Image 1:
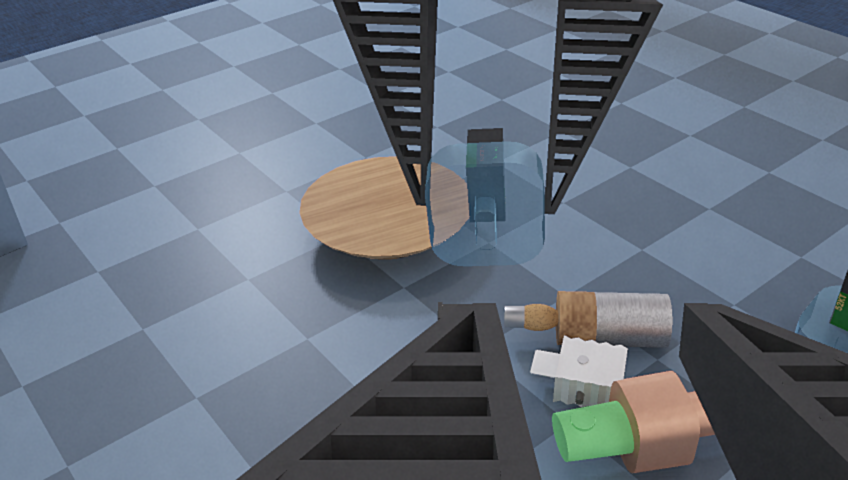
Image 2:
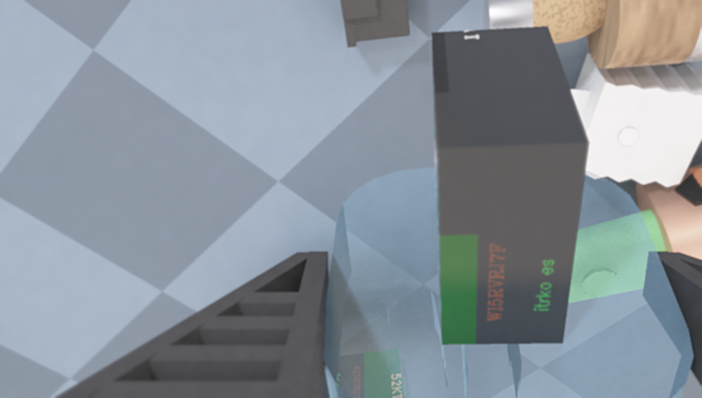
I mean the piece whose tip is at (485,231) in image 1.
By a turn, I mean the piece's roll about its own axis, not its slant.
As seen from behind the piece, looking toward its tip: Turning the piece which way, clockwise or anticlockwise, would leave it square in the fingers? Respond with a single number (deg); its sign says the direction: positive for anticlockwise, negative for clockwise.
4
